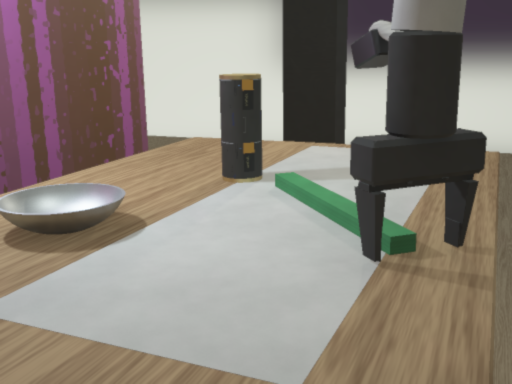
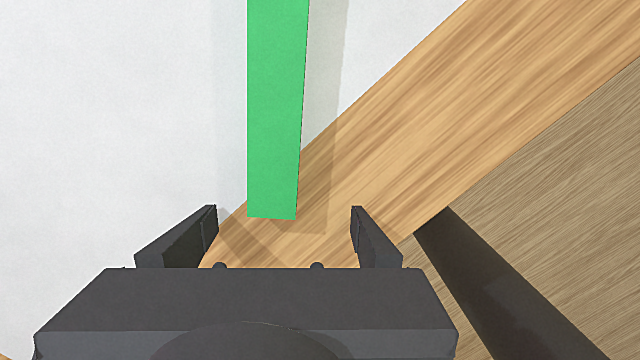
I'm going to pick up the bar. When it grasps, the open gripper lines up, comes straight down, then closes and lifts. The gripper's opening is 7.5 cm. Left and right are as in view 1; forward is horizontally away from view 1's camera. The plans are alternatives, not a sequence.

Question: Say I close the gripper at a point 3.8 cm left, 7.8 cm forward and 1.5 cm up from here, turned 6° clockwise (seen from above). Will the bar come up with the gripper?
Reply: No.

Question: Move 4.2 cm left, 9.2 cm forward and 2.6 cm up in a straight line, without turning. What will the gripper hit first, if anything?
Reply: Nothing

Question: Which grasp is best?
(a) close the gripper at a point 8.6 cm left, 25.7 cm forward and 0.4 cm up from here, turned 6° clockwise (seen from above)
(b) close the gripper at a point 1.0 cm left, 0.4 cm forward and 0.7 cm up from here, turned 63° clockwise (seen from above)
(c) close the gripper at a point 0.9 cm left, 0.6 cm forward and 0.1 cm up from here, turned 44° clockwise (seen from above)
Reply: (a)

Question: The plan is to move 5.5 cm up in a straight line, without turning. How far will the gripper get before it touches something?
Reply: All the way

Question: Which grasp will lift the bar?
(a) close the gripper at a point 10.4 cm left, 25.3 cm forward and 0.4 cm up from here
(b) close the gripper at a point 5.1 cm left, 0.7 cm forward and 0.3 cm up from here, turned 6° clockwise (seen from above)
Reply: (a)

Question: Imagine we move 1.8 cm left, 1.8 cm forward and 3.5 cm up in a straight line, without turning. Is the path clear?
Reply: Yes
